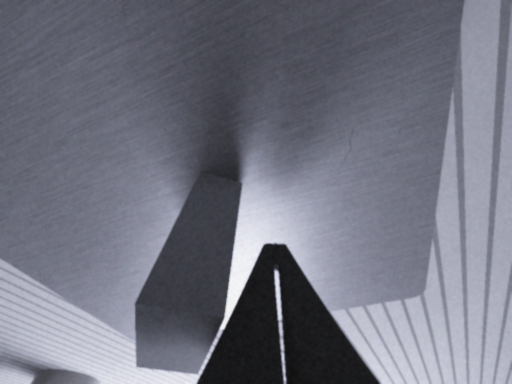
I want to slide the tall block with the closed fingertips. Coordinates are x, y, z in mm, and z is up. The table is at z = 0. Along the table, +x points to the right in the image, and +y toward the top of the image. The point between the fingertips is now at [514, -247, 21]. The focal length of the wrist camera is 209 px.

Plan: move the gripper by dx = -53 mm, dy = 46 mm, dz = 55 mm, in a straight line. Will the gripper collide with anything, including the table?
Yes.

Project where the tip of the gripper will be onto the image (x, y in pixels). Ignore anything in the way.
[72, 290]
